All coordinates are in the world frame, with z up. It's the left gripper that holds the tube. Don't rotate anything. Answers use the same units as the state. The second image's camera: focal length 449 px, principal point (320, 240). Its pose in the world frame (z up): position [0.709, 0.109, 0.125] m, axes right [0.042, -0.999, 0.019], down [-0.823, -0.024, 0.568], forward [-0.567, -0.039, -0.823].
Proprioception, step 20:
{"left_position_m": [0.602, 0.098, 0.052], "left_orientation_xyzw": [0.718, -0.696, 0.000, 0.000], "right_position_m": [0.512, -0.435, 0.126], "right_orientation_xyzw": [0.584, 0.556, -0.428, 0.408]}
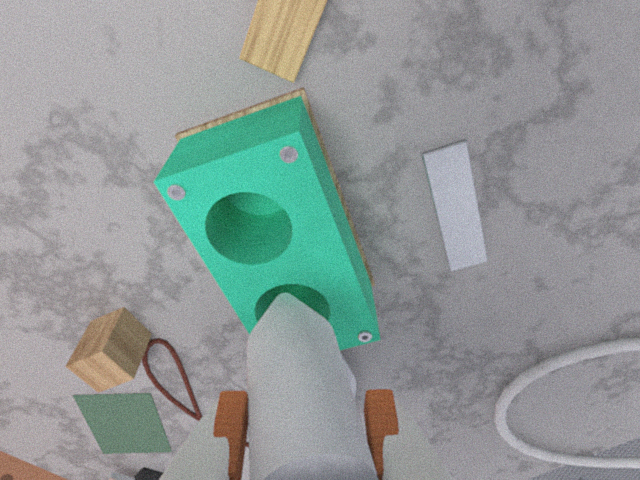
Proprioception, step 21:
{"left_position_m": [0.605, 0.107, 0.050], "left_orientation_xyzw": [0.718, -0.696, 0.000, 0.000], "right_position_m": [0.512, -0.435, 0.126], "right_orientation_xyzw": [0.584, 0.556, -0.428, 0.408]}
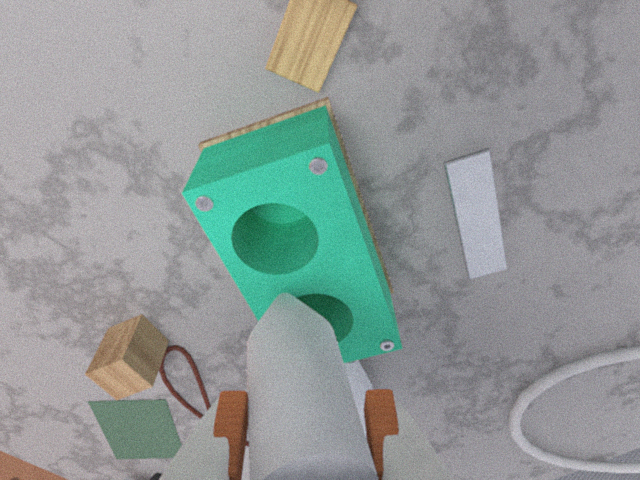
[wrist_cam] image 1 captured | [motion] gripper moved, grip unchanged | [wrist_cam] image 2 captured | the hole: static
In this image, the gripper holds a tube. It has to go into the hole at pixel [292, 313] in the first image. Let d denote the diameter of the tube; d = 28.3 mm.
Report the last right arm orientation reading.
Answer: [0.584, 0.556, -0.428, 0.408]
